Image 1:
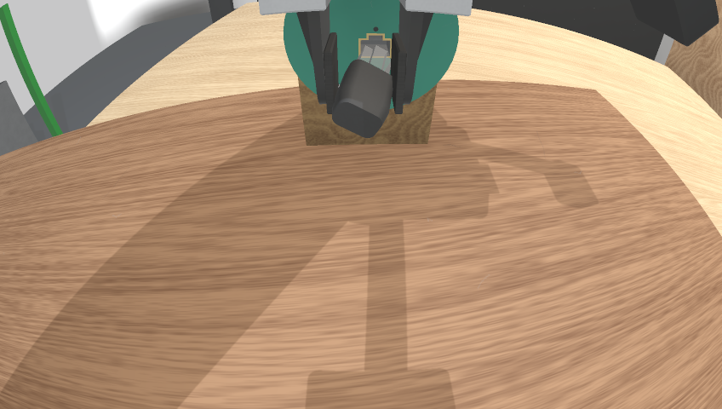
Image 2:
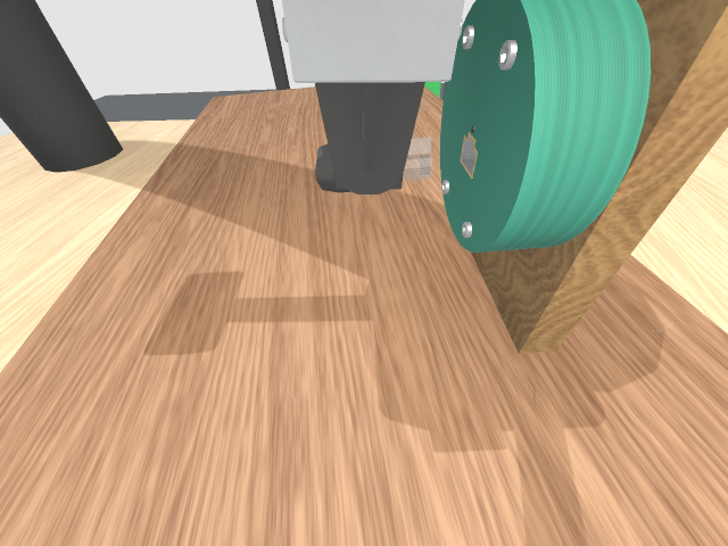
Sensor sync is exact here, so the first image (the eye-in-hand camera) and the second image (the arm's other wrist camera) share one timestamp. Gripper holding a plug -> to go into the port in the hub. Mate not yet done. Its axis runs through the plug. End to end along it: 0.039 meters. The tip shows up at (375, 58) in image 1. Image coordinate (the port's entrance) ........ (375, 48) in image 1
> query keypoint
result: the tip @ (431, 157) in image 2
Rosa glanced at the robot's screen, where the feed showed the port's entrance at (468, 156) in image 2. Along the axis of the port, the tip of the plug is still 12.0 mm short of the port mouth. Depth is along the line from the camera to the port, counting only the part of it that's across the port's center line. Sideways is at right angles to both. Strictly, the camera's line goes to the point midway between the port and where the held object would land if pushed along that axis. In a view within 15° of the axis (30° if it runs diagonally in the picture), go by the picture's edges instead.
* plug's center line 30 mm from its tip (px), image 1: (361, 103)
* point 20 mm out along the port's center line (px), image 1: (378, 66)
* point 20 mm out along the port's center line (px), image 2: (408, 161)
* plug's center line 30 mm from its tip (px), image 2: (345, 166)
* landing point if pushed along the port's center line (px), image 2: (467, 155)
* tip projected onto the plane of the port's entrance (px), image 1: (373, 47)
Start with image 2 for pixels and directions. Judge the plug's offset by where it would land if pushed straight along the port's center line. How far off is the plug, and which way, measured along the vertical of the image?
0.6 mm toward the top
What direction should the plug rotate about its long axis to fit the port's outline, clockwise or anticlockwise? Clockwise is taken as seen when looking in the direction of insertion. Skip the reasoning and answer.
anticlockwise
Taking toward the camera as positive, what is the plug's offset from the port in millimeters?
-0.7 mm
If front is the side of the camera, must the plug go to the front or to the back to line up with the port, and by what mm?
To the front, 0.7 mm.
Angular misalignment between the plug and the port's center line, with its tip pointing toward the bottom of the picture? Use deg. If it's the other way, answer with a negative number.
-1
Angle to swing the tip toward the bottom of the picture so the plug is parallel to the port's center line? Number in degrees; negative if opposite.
1
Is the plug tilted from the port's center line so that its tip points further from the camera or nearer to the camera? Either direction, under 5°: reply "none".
nearer
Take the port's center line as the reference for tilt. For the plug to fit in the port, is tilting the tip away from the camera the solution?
Yes
